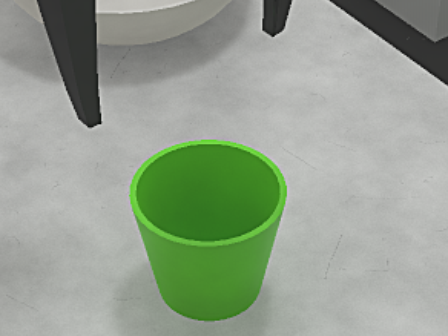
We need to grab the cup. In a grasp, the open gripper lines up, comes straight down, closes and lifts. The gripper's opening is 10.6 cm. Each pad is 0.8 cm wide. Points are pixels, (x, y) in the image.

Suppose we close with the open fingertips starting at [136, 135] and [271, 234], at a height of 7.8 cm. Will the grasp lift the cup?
No.
